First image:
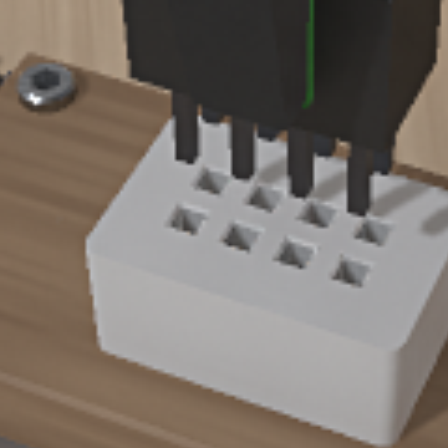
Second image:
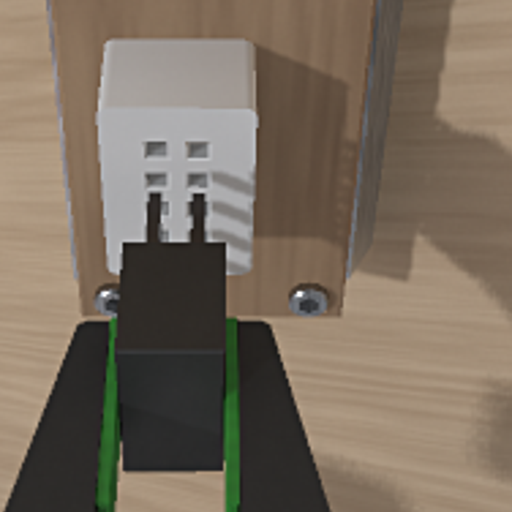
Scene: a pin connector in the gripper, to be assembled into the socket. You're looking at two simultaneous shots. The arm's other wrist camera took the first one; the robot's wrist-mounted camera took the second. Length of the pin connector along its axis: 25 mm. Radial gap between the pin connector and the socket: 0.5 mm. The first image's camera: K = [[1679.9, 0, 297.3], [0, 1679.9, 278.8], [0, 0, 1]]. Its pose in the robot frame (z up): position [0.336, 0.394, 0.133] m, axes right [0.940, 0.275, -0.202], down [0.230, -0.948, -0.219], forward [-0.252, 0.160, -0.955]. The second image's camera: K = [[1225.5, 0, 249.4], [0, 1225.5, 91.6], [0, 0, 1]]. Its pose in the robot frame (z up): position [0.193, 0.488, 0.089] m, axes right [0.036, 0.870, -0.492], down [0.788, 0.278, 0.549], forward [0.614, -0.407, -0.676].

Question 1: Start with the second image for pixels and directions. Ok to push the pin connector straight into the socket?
Yes. It's lined up and straight, so guide it straight in.
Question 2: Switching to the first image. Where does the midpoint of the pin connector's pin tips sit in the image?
(284, 162)
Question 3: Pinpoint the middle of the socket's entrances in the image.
(280, 223)
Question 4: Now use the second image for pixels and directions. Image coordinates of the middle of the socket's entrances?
(178, 196)
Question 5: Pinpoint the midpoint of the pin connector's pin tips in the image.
(177, 242)
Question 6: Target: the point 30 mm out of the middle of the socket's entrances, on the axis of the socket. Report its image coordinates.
(171, 395)
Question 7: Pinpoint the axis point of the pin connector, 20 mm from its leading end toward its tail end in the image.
(173, 378)
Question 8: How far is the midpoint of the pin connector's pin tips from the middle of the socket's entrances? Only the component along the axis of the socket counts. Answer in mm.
7.5 mm
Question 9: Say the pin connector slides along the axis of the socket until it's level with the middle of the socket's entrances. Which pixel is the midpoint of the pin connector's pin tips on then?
(179, 198)
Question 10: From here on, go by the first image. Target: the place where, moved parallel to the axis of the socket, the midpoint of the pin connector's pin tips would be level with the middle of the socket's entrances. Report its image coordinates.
(285, 224)
